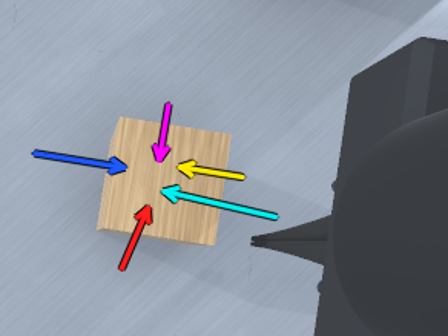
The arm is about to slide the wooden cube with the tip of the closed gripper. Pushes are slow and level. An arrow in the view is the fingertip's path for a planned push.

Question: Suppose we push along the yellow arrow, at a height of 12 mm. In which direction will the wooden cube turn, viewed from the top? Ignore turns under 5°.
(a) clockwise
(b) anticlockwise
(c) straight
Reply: b
